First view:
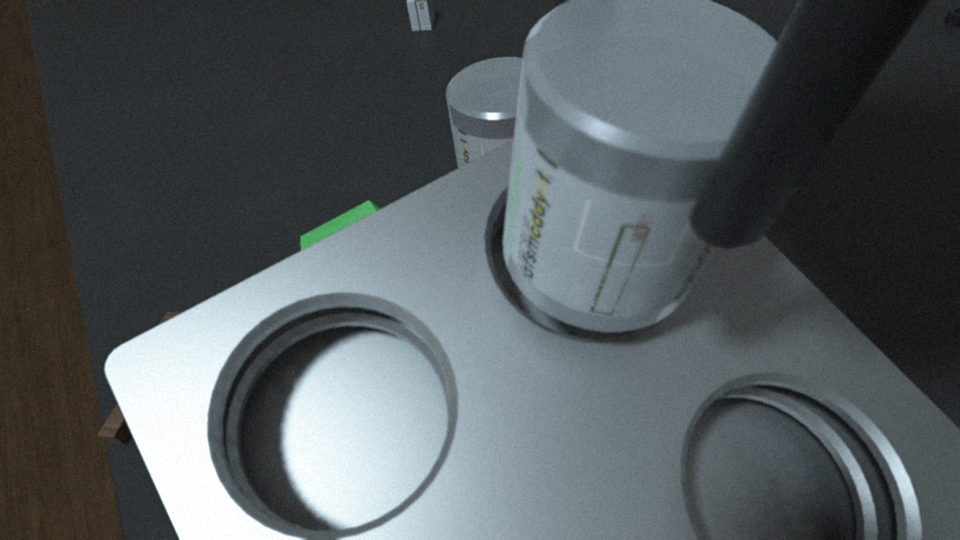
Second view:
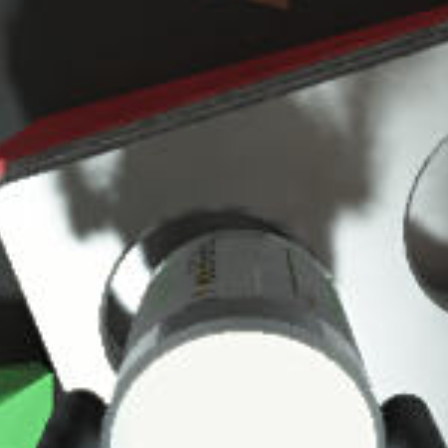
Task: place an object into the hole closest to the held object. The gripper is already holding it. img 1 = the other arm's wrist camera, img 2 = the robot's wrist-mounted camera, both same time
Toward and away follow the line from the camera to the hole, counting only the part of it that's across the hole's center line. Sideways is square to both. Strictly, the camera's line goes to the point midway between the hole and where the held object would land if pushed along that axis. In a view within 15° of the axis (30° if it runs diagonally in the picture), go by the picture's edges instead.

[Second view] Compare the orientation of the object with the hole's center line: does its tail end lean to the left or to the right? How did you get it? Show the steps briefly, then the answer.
Leading end at (240, 328)
50 mm back along its center line: (242, 422)
If it were straight, that would be at (284, 421)
The difference has a component of 39.0 px to the left
At about 5.08 px/mm, that's 39.0 / 5.08 = 7.7 mm
Its tail end leans asin(7.7 / 50) = 9° that way, so its leading end points to the right
Answer: Left
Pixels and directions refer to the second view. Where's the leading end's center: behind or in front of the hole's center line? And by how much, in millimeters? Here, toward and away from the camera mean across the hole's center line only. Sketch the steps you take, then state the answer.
The second view: leading end at (240, 328), hole at (216, 318)
The first view: leading end at (596, 253), hole at (586, 245)
Let g be the gap along the axis, d the offset away from the second view's camera, and s the offset to the right in the second view
s ≈ 4.5 mm
In the second view it looks 4.4 mm out along the axis: 0.39 g + 0.92 d - 0.02 s = 4.4
In the first view it looks -0.7 mm out along the axis: 0.54 g - 0.79 d - 0.28 s = -0.7
Solving: g = 5.0 mm, d = 2.7 mm
Answer: Behind, 2.7 mm
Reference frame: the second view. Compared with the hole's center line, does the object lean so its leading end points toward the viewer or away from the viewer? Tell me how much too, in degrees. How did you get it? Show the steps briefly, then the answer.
Leading end at (240, 328)
50 mm back along its center line: (242, 422)
If it were straight, that would be at (284, 421)
The difference has a component of 14.1 px toward the viewer
At about 4.42 px/mm, that's 14.1 / 4.42 = 3.2 mm
Its tail end leans asin(3.2 / 50) = 4° that way, so its leading end points away from the viewer
Answer: Away, 4°
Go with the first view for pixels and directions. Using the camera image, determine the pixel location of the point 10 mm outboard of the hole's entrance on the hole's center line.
(596, 227)
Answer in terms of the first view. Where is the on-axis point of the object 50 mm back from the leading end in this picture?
(644, 107)
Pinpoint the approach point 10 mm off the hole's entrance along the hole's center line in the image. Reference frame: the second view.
(222, 333)
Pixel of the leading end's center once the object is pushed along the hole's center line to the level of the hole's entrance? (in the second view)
(236, 320)
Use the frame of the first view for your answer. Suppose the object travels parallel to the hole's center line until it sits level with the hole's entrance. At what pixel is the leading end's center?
(591, 261)
